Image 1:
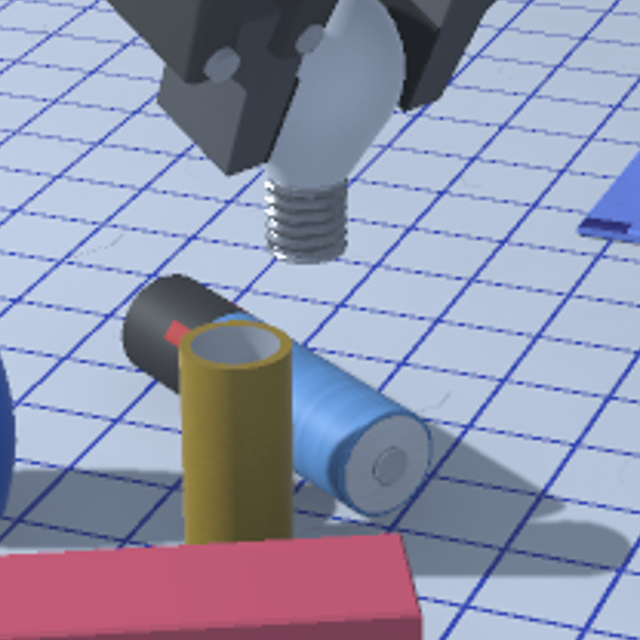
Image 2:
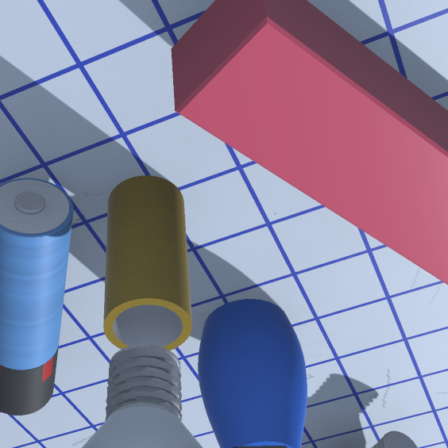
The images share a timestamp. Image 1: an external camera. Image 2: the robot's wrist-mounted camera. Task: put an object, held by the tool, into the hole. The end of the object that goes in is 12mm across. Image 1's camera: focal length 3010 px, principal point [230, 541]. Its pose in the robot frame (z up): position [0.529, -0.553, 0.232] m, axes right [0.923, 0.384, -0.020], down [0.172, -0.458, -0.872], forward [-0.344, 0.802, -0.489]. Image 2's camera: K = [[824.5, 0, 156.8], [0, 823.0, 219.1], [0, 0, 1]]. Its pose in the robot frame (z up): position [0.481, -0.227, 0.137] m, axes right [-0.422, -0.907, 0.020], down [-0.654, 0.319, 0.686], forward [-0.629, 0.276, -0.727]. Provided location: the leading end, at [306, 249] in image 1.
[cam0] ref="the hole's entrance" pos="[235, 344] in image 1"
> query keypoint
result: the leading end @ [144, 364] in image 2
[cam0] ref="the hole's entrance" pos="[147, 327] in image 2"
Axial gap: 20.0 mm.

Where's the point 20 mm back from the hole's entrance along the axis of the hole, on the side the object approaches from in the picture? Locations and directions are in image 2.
[149, 416]
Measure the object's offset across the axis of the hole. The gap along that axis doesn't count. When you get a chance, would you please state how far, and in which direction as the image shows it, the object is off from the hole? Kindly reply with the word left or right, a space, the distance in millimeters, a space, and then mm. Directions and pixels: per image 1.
right 10.7 mm
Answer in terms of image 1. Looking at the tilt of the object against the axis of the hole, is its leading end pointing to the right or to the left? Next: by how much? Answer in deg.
left, 1.2°
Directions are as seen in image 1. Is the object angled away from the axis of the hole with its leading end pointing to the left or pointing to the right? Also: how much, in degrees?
left, 1.2°
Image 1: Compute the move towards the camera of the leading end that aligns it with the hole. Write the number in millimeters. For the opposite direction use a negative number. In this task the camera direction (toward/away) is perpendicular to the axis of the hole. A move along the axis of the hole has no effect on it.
-10.7
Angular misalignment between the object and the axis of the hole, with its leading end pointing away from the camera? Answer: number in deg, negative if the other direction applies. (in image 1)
-1.0
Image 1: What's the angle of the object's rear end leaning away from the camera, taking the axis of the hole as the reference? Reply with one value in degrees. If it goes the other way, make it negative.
1.0
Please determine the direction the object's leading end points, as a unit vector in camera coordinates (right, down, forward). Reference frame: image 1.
[0.00, 0.88, 0.47]
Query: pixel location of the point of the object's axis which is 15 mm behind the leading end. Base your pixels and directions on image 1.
[307, 152]
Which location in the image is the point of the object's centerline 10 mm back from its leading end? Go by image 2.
[143, 417]
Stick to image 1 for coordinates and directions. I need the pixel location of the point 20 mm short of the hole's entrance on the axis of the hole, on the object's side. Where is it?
[232, 222]
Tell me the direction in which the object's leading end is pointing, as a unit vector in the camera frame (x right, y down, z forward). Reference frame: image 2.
[0.01, -0.69, 0.73]
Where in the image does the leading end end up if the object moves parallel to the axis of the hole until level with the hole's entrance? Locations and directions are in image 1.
[307, 374]
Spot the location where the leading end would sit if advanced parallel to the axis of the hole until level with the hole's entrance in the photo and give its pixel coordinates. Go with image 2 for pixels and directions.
[143, 274]
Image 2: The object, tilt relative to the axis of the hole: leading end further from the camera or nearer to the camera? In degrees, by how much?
further, 0.1°
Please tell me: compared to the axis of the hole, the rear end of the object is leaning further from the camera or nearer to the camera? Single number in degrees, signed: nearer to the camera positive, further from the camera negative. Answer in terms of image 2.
0.1
